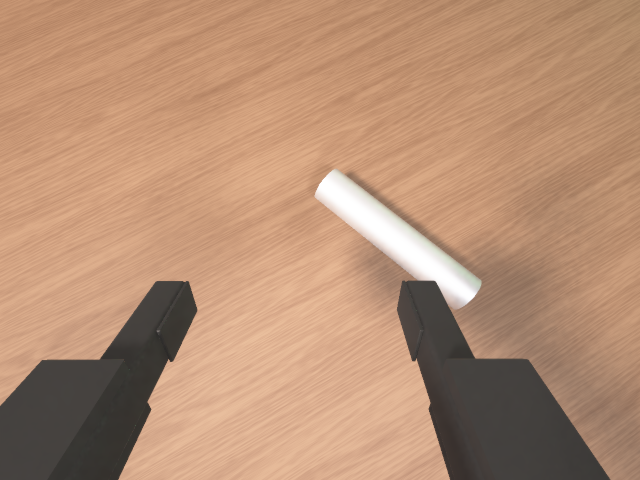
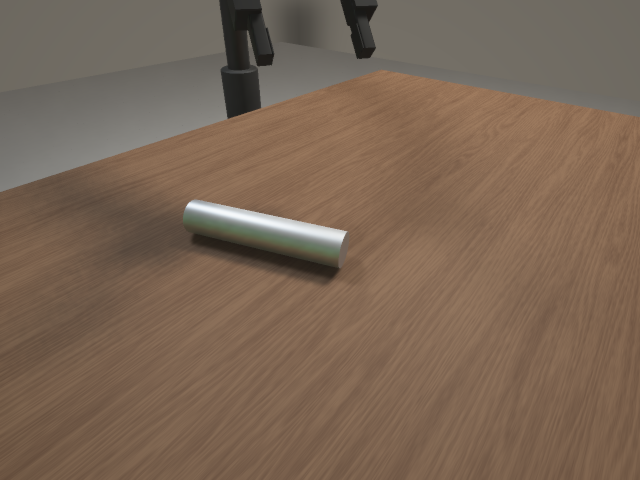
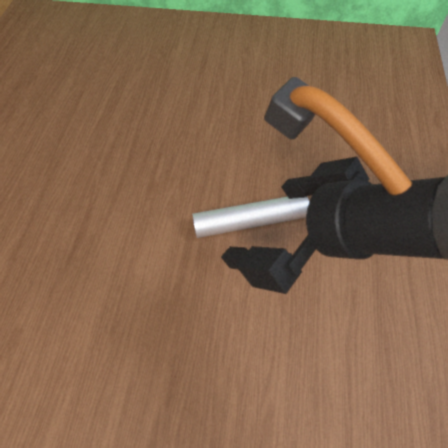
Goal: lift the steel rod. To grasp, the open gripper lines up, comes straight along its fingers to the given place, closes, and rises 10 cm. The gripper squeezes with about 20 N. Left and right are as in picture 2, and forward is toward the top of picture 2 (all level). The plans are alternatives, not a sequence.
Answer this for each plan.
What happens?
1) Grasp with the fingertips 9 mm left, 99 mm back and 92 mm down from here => The fingers miss it, and close on air.
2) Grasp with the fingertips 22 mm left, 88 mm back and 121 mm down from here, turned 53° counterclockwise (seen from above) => It slips out of the fingers as they lift.
